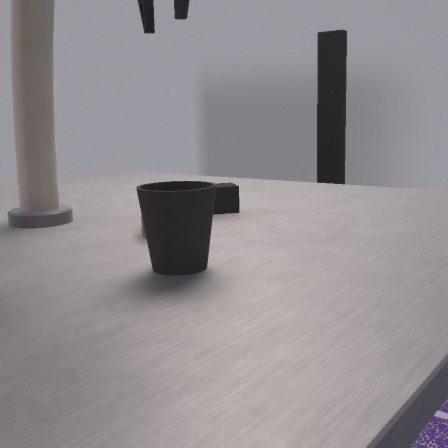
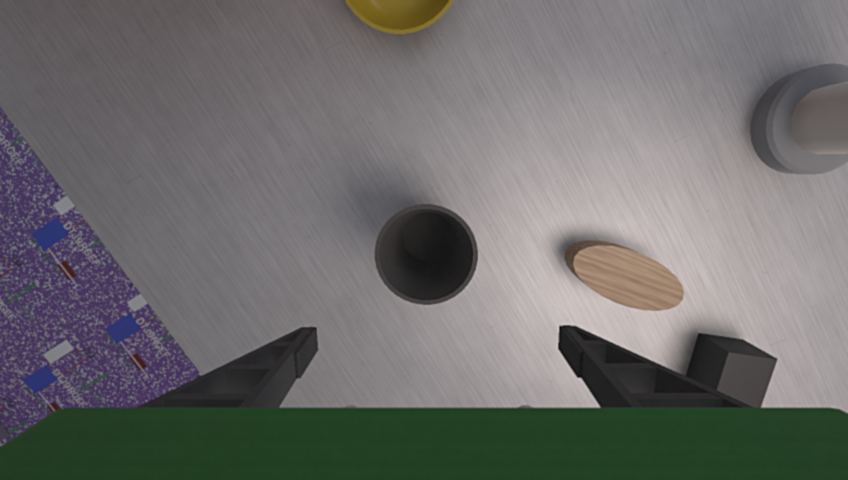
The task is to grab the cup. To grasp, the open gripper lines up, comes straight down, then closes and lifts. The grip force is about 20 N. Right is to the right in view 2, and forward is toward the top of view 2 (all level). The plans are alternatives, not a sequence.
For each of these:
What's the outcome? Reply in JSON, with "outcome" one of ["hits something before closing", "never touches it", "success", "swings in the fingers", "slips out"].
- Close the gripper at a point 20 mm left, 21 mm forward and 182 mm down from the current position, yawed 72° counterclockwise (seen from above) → {"outcome": "hits something before closing"}
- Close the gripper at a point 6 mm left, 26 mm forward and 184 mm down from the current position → {"outcome": "slips out"}
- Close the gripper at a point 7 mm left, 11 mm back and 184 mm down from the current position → {"outcome": "success"}
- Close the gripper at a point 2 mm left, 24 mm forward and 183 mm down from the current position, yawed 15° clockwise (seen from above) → {"outcome": "slips out"}
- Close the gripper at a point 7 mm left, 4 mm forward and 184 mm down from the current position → {"outcome": "success"}
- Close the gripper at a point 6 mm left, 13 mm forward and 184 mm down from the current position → {"outcome": "success"}
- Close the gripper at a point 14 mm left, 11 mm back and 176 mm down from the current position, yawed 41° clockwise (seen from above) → {"outcome": "success"}
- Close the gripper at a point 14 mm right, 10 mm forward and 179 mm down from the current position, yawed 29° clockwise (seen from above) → {"outcome": "hits something before closing"}
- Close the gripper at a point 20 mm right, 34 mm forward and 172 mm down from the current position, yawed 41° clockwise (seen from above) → {"outcome": "never touches it"}
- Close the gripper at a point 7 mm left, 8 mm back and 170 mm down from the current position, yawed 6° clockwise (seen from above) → {"outcome": "success"}
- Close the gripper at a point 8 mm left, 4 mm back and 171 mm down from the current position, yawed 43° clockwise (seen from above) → {"outcome": "success"}
